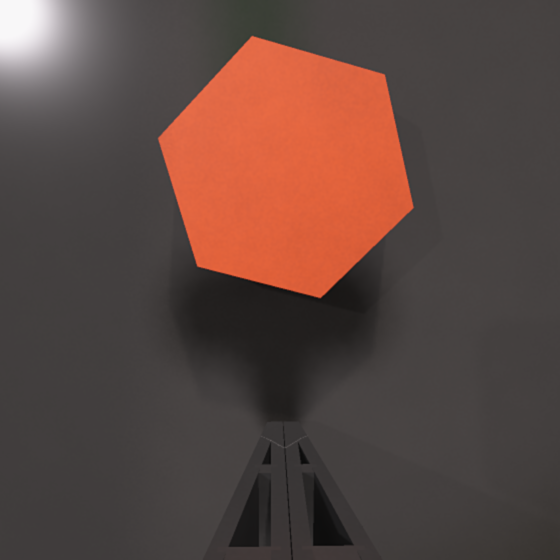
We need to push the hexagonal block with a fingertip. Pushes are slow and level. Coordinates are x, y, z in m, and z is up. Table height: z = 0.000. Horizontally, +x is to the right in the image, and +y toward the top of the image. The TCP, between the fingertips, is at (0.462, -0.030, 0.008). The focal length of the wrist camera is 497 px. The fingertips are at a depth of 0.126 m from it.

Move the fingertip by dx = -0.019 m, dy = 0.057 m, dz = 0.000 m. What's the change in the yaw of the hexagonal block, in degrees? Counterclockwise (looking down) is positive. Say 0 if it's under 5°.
-29

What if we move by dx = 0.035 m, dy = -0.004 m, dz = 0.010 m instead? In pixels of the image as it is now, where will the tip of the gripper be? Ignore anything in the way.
(432, 481)

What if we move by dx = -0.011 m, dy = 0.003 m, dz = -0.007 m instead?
(240, 423)
